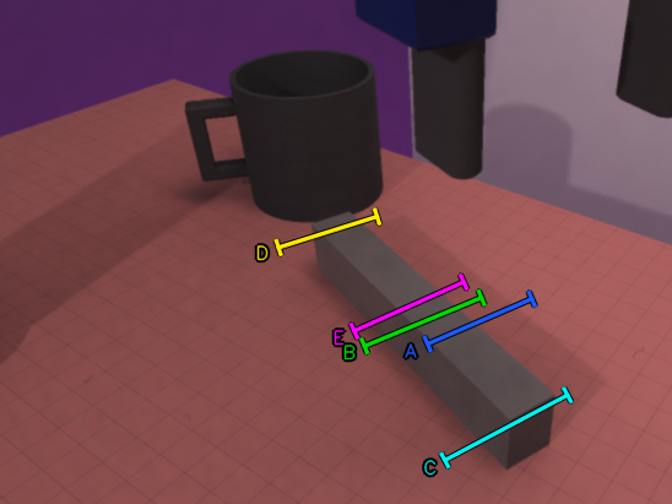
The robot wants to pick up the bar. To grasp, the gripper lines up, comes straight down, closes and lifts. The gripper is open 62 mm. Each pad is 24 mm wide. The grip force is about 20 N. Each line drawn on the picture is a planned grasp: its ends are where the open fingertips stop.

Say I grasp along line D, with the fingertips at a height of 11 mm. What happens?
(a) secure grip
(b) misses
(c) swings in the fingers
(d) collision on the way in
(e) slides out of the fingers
b
